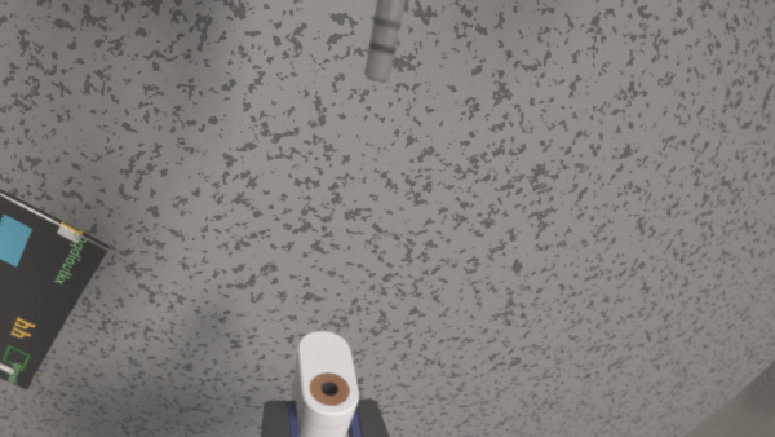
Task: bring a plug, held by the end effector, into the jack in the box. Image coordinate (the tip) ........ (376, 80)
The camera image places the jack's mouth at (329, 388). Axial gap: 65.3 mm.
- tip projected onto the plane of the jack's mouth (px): (321, 382)
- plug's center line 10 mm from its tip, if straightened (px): (384, 10)
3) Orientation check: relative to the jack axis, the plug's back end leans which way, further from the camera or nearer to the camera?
further
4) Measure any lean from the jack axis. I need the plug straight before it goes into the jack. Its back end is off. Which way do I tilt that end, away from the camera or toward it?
Toward the camera.
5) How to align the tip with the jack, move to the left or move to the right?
right
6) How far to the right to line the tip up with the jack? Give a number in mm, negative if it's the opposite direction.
2.1
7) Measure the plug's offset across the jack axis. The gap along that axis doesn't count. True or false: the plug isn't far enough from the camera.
False
